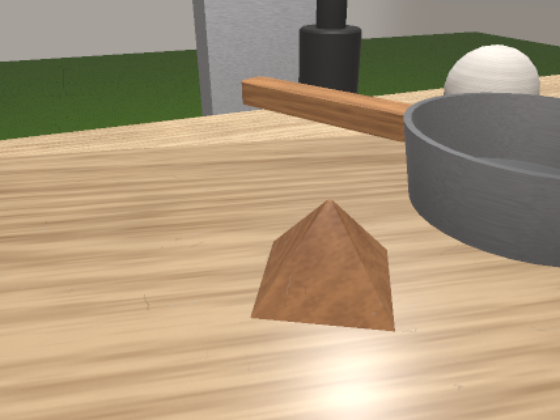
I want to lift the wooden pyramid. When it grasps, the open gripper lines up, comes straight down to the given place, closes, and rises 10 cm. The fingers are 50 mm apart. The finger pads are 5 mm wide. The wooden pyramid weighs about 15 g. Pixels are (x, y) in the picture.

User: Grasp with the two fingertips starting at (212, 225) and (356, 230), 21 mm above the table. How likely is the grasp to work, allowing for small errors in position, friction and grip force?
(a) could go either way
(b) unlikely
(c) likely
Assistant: a
